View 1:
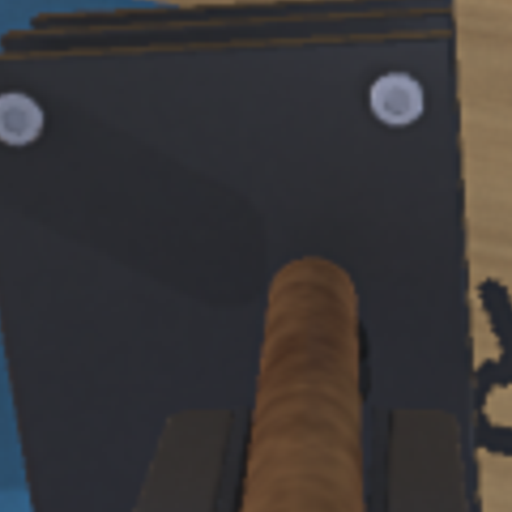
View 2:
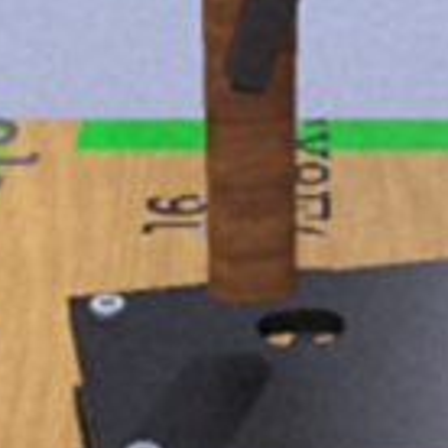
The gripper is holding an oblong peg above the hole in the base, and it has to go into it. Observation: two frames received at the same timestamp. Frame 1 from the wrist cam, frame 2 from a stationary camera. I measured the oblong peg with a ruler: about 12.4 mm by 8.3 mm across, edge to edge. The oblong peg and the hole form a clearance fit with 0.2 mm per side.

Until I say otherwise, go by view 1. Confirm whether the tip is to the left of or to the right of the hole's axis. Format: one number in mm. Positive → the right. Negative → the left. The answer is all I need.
-2
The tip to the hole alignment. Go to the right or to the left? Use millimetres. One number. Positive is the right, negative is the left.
2
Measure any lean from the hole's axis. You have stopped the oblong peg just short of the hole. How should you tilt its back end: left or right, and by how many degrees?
Left, 4°
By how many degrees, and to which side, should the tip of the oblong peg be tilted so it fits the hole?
4° to the right
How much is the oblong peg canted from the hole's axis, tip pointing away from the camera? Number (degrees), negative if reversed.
1
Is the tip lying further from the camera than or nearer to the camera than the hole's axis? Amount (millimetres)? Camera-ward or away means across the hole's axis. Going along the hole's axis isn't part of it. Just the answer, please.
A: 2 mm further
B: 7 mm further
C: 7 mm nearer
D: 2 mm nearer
C
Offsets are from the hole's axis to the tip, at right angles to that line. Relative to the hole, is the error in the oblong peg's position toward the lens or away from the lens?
Toward the lens
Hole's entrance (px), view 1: [327, 361]
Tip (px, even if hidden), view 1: [313, 317]
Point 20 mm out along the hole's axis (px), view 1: [309, 436]
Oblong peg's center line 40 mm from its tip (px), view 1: [306, 485]
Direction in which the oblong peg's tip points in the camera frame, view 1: [-0.08, -0.38, 0.92]
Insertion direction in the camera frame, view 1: [0.00, -0.39, 0.92]
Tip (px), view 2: [252, 290]
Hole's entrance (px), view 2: [300, 325]
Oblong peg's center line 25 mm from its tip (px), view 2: [250, 124]
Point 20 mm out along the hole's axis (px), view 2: [303, 202]
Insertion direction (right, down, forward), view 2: [0.08, 0.84, 0.53]
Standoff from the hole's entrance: 7 mm
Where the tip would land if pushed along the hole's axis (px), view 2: [252, 331]
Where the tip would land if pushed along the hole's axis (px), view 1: [319, 296]
